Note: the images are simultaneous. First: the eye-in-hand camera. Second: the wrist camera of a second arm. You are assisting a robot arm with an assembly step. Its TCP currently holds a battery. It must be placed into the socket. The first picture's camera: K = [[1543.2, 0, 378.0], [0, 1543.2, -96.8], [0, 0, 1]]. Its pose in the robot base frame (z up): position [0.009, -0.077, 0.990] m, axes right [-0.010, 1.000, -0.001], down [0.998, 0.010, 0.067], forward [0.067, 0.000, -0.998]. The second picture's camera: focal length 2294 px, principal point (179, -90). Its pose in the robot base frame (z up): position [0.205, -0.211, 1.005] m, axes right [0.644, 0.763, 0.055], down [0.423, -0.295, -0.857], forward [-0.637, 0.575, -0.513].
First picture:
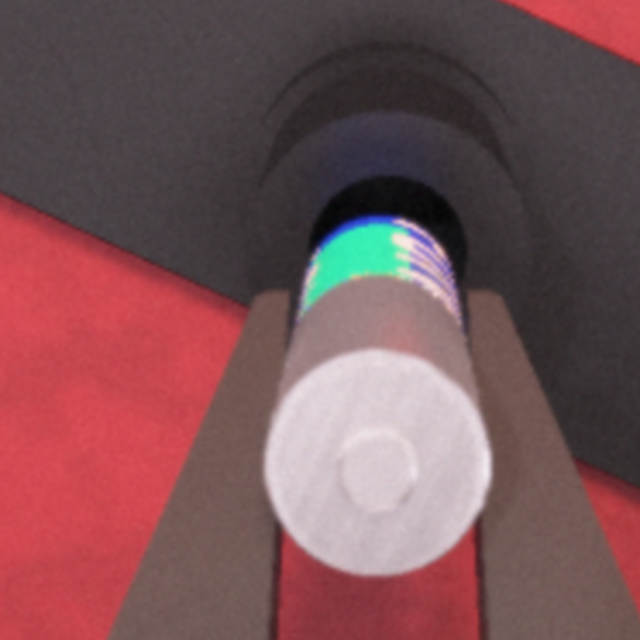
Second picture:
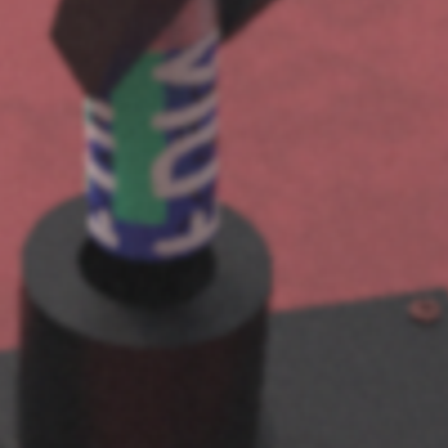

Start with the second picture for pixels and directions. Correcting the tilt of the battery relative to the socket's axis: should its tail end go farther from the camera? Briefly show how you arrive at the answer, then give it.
If it were straight, the battery would be seen about 51° from end-on
It's seen about 55° from end-on
Its tail end leans 55 - 51 = 4° farther from the camera, so its tip points closer to the camera
Answer: no
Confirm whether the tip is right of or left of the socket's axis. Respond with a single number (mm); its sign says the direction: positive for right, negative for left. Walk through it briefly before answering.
Tip at (153, 224), socket at (147, 261)
Gap along the axis ≈ 6.8 mm
Pushed straight in, it lands at (150, 271)
Its miss has a component of 4.2 px right
Scale that way ≈ 8.87 px/mm
Offset = 4.2 / 8.87 = 0.5 mm
Answer: 0.5
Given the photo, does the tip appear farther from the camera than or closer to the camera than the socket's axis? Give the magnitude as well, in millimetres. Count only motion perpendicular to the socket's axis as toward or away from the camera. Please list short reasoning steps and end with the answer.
The second picture: tip at (153, 224), socket at (147, 261)
The first picture: tip at (379, 290), socket at (387, 253)
Let g be the gap along the axis, d the offset away from the second picture's camera, and s the offset to the right in the second picture
s ≈ 0.5 mm
In the second picture it looks 4.1 mm out along the axis: 0.77 g + 0.64 d = 4.1
In the first picture it looks 3.5 mm out along the axis: 0.29 g - 0.7 d + 0.66 s = 3.5
Solving: g = 6.8 mm, d = -1.7 mm
Answer: closer, 1.7 mm
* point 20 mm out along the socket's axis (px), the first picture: (389, 320)
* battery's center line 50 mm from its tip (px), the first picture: (376, 466)
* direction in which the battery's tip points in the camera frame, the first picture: [0.00, 0.03, 1.00]
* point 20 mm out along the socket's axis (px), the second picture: (156, 118)
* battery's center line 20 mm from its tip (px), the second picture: (151, 68)
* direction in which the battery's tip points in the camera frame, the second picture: [0.01, 0.89, 0.45]
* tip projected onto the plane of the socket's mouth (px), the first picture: (379, 269)
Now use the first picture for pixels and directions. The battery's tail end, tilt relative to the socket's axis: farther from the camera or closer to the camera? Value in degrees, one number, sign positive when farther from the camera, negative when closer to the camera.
-5
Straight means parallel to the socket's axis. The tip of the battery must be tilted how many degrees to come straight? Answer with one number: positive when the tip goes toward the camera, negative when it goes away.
+5°
